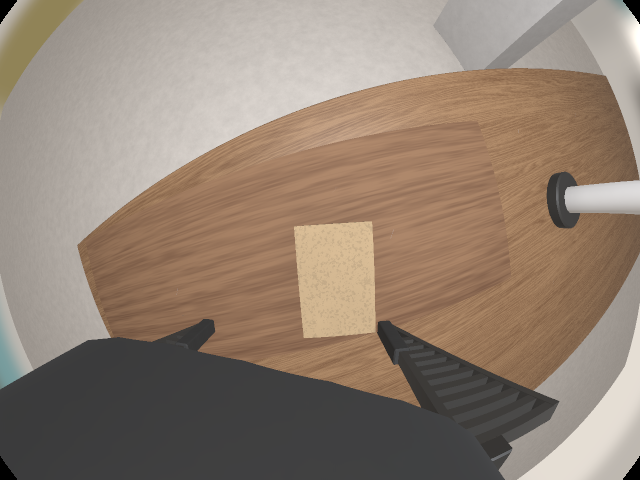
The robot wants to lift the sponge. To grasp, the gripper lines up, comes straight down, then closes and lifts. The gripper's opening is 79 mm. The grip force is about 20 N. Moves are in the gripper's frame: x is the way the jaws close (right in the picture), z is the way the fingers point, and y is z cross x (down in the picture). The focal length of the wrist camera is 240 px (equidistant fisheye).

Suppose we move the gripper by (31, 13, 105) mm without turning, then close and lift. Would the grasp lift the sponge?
No

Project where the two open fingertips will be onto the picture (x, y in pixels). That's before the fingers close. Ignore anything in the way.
(296, 293) and (383, 290)

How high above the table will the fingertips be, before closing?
39 mm

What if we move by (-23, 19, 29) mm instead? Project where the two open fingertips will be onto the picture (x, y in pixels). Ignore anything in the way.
(204, 332) and (326, 338)

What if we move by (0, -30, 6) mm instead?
(213, 265) and (377, 264)
